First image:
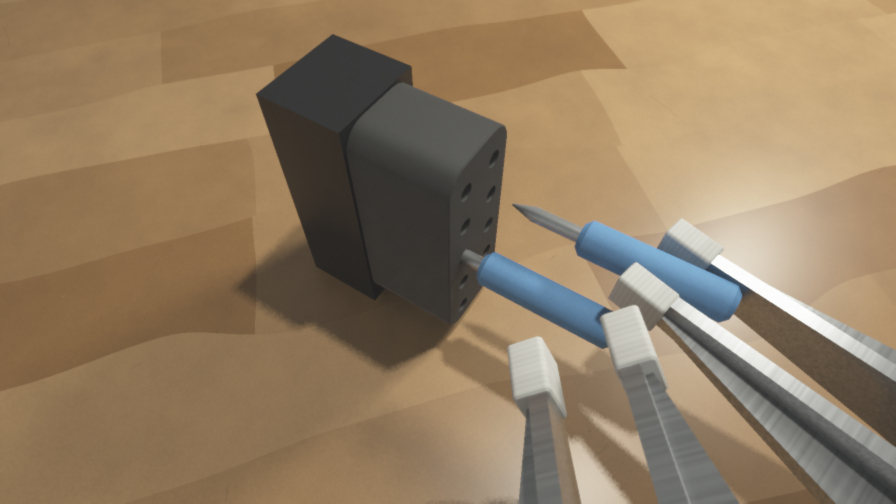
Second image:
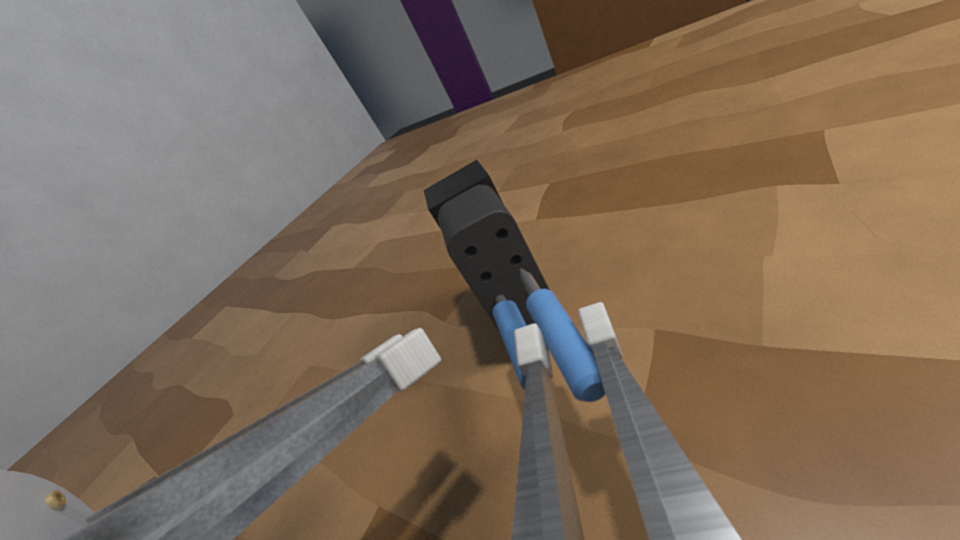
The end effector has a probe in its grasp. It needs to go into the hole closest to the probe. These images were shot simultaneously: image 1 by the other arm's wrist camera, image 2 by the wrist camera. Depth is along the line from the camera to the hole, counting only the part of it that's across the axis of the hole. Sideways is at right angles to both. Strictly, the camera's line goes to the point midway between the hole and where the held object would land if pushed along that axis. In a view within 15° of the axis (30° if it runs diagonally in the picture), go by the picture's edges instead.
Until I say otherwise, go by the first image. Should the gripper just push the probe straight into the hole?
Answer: Yes. It's lined up and straight, so push it straight in.
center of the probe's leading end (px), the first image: (512, 204)
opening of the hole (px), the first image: (491, 194)
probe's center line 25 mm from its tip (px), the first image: (580, 235)
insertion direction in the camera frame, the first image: [-0.85, -0.44, 0.31]
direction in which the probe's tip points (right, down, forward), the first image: [-0.85, -0.43, 0.31]
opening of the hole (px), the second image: (516, 260)
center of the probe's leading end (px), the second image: (520, 269)
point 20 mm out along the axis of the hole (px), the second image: (528, 282)
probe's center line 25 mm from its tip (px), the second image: (538, 299)
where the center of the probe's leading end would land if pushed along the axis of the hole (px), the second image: (515, 260)
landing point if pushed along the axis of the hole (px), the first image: (490, 194)
